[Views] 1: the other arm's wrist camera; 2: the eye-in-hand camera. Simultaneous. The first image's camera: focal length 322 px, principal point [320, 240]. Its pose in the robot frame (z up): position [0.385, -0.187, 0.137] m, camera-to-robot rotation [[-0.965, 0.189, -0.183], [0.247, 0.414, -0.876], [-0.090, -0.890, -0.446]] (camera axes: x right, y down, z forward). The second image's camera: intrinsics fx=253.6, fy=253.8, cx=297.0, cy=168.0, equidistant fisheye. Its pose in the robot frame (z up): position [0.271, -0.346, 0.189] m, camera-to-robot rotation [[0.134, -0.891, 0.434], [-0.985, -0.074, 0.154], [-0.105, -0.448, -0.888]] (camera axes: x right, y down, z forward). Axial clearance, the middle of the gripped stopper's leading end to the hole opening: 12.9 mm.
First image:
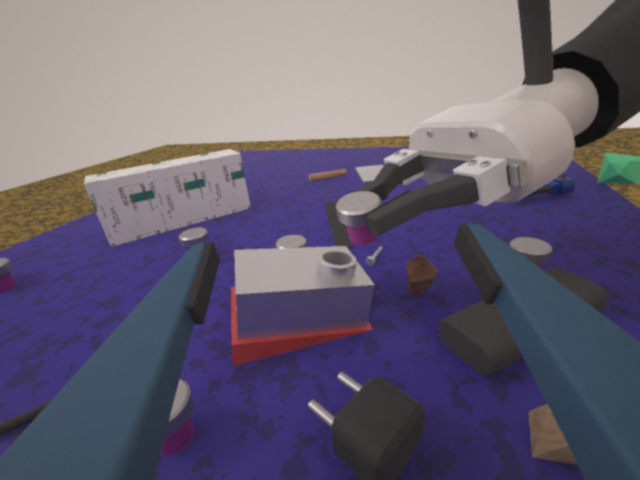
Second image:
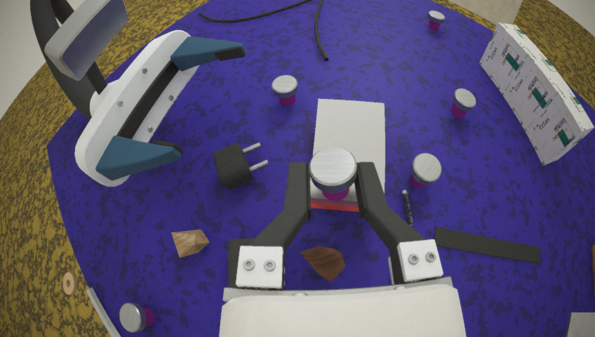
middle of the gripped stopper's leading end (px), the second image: [335, 188]

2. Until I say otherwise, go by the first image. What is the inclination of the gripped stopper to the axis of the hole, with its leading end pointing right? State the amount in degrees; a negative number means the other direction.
15
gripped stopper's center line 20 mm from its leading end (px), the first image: [358, 207]
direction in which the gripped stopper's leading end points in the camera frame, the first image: [0.20, 0.80, 0.56]

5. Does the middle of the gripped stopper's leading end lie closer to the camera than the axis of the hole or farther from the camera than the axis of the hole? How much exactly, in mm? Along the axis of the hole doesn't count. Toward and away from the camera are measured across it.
farther, 6.0 mm
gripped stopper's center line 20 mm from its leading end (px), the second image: [333, 168]
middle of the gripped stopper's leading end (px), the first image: [363, 237]
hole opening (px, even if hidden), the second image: [336, 170]
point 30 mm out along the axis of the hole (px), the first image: [343, 209]

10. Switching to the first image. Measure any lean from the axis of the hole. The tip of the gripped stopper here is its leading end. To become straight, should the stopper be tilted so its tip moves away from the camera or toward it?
It should be tilted so its tip moves toward the camera.

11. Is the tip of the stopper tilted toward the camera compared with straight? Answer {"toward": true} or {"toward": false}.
{"toward": false}
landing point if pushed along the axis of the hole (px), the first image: [360, 256]
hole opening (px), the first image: [337, 258]
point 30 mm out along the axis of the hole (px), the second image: [337, 154]
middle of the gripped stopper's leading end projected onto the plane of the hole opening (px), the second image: [335, 192]
